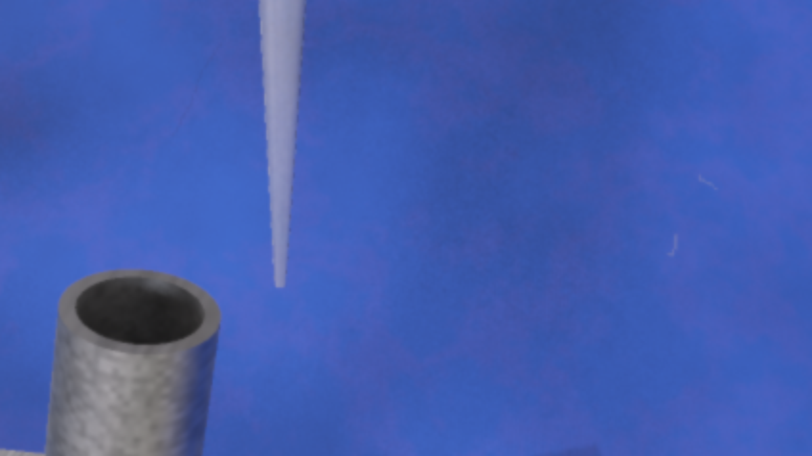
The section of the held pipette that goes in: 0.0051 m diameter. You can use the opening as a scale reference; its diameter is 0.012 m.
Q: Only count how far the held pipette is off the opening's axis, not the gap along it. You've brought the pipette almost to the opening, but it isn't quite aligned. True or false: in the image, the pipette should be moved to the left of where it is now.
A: True

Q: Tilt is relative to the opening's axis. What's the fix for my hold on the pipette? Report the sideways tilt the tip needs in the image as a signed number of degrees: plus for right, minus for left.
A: -7°

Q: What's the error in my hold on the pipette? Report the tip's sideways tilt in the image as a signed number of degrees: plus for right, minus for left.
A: 7°

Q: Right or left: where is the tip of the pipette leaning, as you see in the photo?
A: right

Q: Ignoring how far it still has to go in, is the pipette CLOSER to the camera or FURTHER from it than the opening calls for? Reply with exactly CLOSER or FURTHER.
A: CLOSER

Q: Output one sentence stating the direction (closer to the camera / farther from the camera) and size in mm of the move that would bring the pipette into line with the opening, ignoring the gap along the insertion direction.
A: Move it 4 mm farther from the camera.

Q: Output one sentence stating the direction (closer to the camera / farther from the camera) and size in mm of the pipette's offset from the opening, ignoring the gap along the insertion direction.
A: The pipette is 4 mm closer to the camera.

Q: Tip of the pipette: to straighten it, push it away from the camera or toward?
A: Away
